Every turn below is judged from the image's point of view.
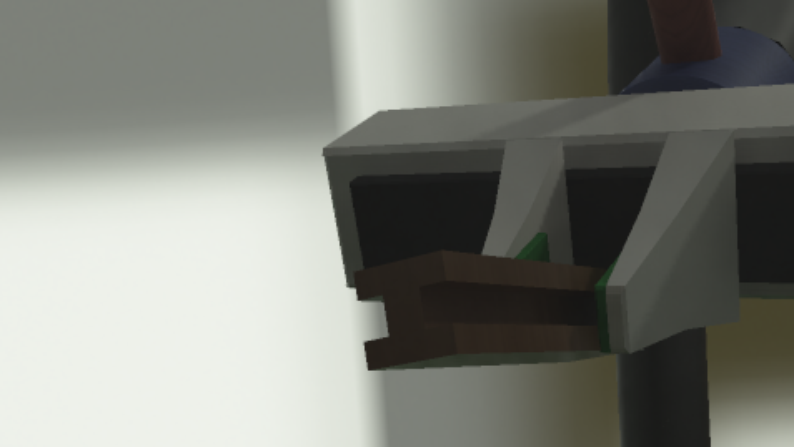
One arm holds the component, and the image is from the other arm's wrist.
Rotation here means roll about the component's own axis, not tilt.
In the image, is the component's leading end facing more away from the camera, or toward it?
Toward

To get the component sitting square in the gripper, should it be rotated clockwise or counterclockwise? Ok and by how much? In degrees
Clockwise, 13°

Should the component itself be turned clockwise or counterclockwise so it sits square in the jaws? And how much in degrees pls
Clockwise, 13°
